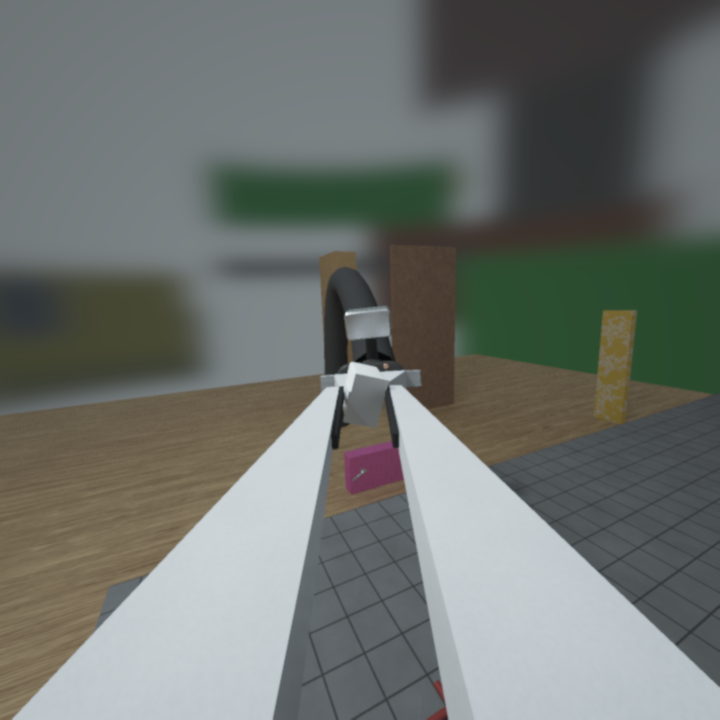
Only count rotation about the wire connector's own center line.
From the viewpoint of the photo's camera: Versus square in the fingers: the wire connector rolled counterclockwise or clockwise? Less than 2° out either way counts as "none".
clockwise

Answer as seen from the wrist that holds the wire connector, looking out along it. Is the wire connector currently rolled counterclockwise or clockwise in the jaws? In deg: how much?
clockwise, 15°

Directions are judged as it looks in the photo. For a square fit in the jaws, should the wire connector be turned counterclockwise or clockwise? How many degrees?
counterclockwise, 15°
